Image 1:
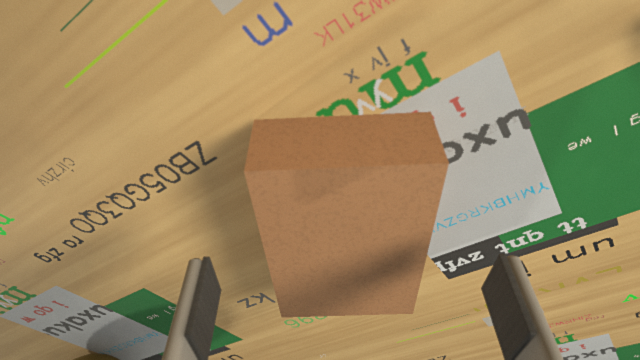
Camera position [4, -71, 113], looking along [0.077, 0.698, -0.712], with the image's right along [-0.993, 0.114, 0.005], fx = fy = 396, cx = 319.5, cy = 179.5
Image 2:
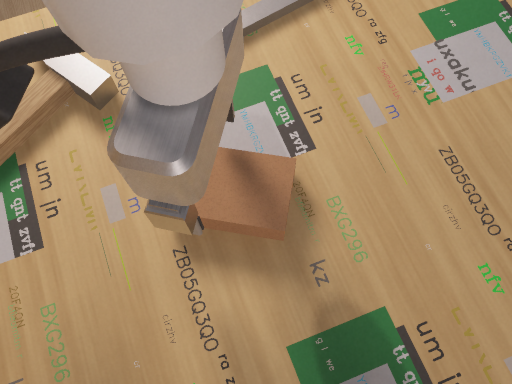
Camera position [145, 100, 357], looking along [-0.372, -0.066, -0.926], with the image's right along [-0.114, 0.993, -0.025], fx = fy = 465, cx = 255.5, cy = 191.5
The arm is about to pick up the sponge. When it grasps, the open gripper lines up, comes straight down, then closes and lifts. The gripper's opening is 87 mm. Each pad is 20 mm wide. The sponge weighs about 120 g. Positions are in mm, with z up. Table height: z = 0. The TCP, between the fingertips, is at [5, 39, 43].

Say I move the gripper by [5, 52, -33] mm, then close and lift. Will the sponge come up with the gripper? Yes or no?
Yes

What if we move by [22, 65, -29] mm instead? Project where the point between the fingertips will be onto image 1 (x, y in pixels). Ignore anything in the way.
[311, 296]

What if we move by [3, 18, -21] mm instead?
[344, 250]

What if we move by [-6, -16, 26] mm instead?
[379, 326]
